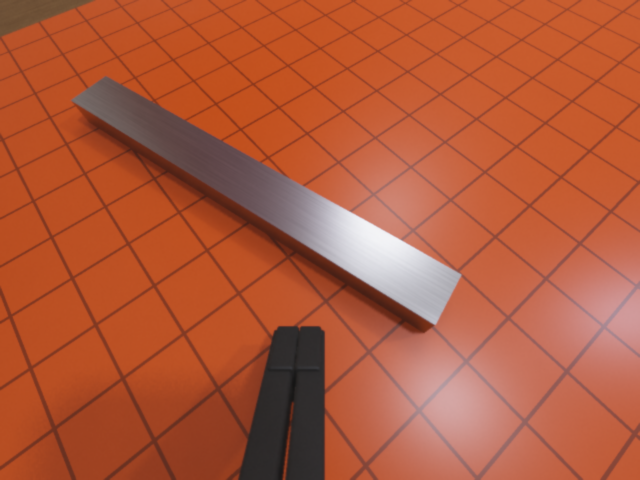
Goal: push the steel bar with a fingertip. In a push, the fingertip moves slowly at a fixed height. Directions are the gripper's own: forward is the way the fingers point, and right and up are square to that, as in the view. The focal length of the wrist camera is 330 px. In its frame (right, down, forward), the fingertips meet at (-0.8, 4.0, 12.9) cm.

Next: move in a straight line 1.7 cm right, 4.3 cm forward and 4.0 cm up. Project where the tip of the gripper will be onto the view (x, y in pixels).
(340, 213)

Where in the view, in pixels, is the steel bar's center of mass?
(239, 183)

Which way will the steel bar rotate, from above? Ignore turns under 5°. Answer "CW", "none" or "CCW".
CCW
